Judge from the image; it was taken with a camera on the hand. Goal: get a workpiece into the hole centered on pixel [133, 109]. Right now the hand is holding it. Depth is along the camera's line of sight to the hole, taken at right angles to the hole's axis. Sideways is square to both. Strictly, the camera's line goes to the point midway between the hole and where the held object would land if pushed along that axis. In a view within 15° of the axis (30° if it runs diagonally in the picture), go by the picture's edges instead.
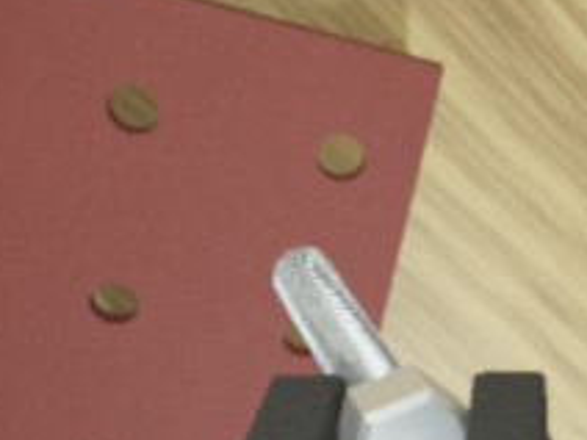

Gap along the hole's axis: 51.2 mm
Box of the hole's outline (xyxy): [106, 84, 160, 134]
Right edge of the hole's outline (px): x=159, y=118

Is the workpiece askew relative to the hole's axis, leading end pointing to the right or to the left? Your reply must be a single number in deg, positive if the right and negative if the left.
-13

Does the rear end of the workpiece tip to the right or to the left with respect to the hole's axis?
Right
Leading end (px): x=301, y=273
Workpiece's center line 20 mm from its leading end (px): x=341, y=335
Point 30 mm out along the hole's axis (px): x=102, y=169
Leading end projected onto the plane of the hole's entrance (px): x=306, y=152

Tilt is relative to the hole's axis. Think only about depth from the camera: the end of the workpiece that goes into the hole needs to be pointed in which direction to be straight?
Toward the camera

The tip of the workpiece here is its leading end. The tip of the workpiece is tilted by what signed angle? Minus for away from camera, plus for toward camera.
-6°
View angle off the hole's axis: 19°
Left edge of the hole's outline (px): x=106, y=100

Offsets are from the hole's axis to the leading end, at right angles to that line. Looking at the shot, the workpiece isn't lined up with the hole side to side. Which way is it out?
Right
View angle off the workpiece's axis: 26°
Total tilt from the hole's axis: 14°
